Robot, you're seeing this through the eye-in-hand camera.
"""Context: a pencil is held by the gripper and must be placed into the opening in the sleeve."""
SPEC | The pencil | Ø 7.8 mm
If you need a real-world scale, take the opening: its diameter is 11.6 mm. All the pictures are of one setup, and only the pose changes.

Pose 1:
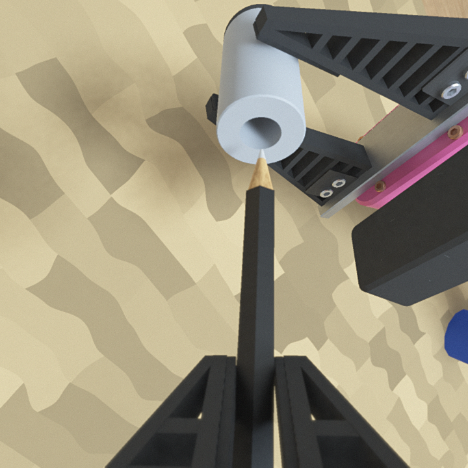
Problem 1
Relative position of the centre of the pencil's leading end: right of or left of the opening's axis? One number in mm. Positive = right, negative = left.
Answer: 0.3

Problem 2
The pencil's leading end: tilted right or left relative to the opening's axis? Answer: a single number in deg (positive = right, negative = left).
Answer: 2

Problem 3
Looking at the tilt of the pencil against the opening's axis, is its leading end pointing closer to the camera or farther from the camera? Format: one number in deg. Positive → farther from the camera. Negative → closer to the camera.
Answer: -1

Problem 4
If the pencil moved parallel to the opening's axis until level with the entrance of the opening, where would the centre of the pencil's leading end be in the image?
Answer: (261, 132)

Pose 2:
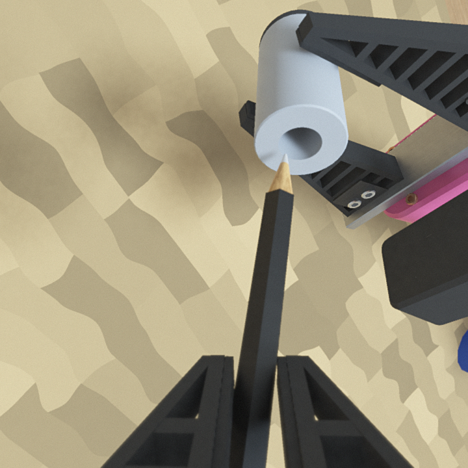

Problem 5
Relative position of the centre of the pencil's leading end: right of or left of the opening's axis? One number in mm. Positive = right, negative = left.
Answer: -3.9

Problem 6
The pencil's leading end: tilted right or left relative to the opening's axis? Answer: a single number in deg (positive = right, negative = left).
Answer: 6

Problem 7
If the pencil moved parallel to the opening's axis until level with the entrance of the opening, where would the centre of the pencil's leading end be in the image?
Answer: (285, 147)

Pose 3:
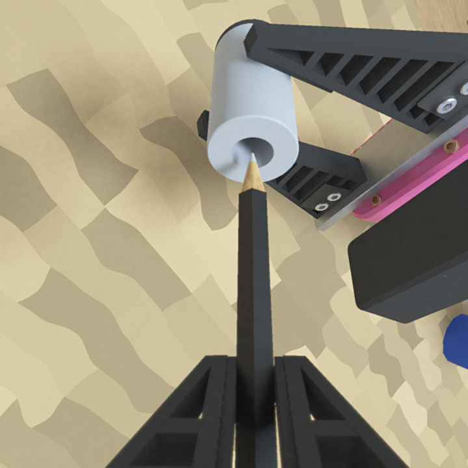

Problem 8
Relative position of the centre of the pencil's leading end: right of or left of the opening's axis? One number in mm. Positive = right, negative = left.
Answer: 0.0

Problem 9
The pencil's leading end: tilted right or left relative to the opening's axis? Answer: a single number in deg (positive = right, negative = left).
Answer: 0

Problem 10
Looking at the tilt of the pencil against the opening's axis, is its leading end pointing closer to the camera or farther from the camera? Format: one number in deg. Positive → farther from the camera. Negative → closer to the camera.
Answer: 0

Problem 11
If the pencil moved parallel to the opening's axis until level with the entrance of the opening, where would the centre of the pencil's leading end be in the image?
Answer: (252, 153)

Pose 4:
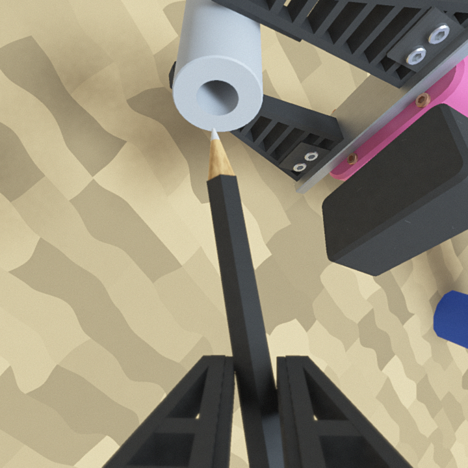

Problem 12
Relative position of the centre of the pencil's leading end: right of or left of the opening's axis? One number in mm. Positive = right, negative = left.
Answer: -0.6

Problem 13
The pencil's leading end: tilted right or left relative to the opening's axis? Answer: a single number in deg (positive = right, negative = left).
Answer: -11

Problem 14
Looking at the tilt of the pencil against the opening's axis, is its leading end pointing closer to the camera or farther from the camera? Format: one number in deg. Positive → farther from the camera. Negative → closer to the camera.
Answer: -8

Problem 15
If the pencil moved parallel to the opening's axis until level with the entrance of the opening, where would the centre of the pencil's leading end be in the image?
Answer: (216, 86)
